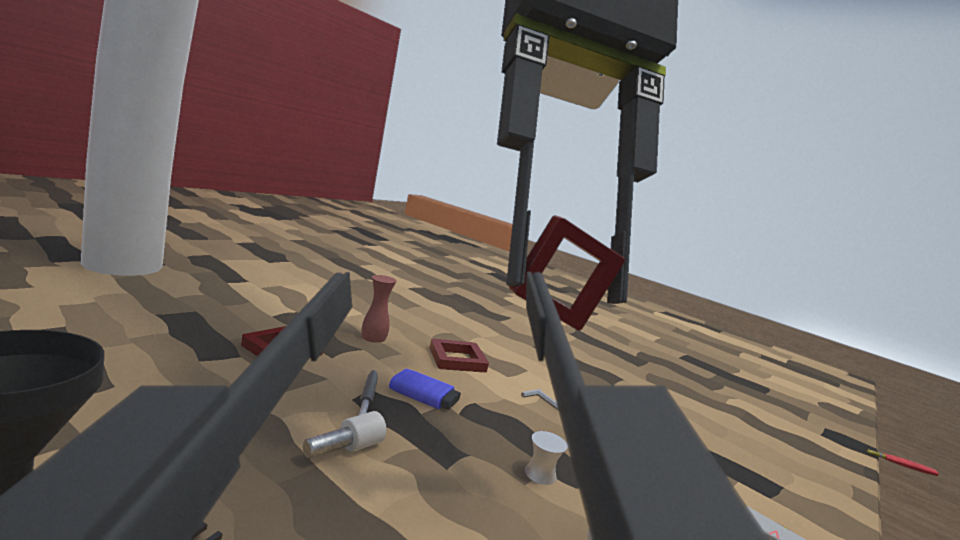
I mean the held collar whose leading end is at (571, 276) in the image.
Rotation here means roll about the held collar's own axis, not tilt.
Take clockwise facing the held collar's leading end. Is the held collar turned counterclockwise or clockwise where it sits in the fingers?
Clockwise
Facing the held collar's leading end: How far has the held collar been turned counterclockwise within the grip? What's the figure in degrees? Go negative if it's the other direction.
-19
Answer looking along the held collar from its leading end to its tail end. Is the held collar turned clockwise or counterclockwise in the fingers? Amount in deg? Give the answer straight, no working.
19° clockwise
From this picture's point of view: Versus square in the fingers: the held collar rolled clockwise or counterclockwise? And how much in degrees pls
19° clockwise
